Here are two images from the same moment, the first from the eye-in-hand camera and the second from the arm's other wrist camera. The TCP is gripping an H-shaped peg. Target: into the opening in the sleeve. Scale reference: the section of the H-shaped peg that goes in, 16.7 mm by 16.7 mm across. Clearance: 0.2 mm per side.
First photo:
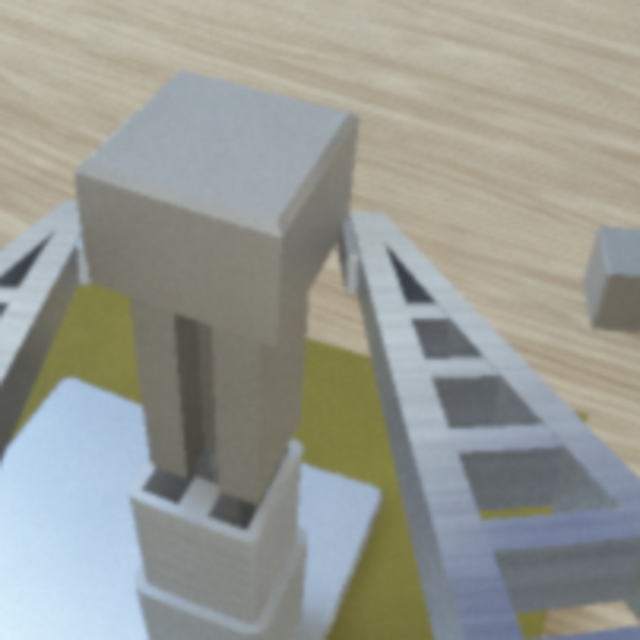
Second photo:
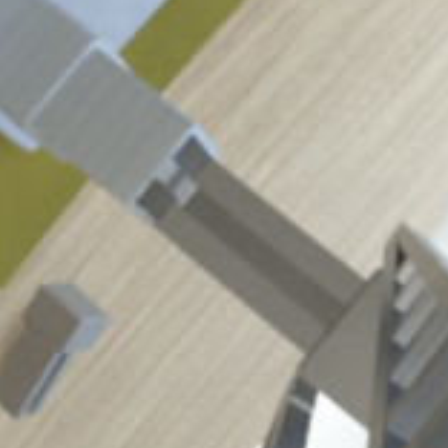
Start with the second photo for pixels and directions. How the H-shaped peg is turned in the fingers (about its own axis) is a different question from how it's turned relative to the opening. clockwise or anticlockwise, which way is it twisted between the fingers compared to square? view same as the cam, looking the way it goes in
clockwise

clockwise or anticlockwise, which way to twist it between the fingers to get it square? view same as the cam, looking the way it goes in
anticlockwise

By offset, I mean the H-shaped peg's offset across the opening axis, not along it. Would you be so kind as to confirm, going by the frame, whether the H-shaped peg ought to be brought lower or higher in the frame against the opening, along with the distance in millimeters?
Higher, 1.1 mm

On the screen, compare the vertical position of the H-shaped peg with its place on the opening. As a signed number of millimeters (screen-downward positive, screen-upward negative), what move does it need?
-1.1 mm

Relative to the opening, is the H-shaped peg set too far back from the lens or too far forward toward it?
Too far back from the lens, 1.5 mm.
